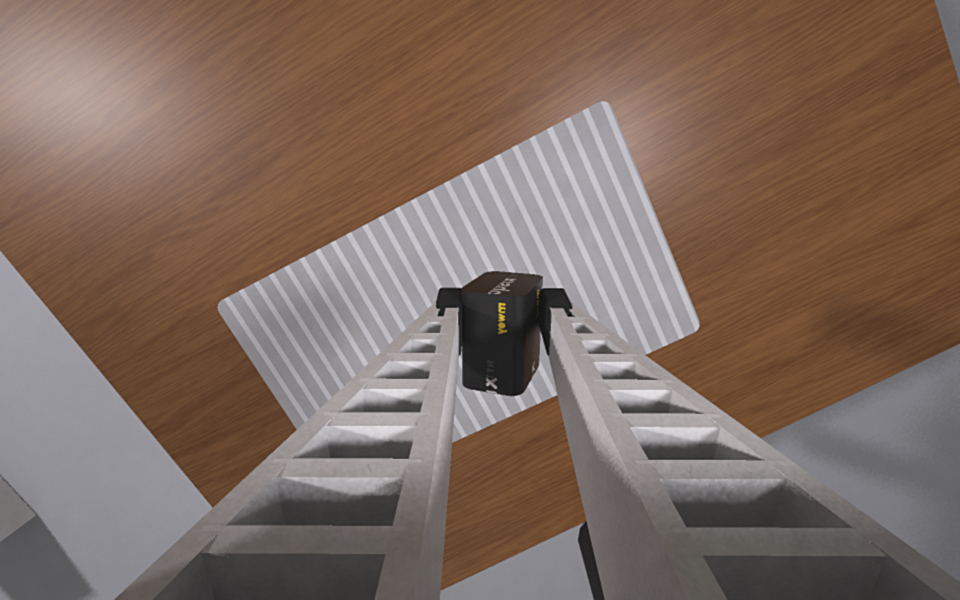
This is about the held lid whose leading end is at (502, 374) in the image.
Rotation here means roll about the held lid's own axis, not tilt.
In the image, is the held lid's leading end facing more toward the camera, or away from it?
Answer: away
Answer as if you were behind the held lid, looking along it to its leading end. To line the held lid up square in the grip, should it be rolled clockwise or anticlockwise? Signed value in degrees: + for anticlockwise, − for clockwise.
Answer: 19.5
